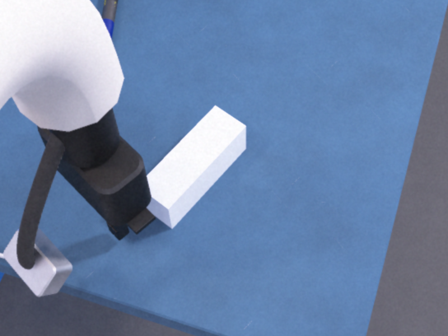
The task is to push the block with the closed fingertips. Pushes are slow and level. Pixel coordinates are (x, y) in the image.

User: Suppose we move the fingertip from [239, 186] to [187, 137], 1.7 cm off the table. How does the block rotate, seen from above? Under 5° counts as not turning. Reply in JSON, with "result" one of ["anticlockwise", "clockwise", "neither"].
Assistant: {"result": "anticlockwise"}
